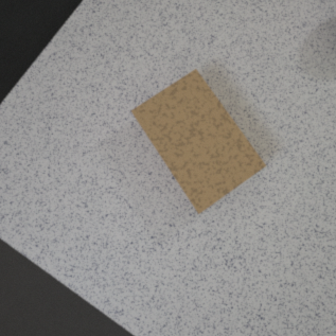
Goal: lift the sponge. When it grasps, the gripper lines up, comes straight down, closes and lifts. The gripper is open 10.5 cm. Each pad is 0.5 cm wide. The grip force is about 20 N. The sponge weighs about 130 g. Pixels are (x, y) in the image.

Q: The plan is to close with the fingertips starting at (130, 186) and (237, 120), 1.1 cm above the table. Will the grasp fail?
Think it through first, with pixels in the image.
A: Way in: clear.
The fingers overlap it by 1.6 cm from their tips.
Width at the pads: 6.2 cm
Once gripped, the pads press on it head-on.
Weight: about 130 g
Center of mass: (198, 140), 0.3 cm horizontally from the middle of where it's gripped
The pads can hold that.
Answer: No
